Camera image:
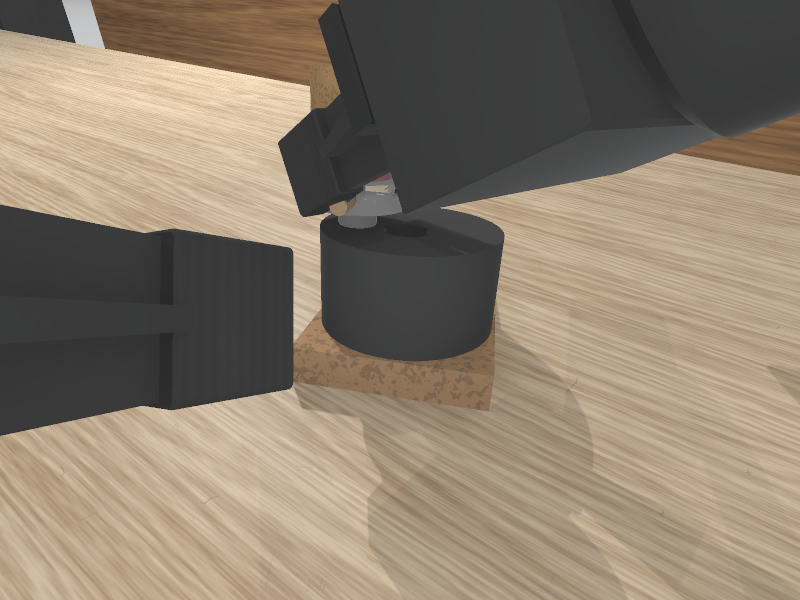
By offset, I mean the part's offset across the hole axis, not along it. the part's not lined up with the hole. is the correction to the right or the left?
to the right
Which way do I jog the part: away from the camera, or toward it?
toward
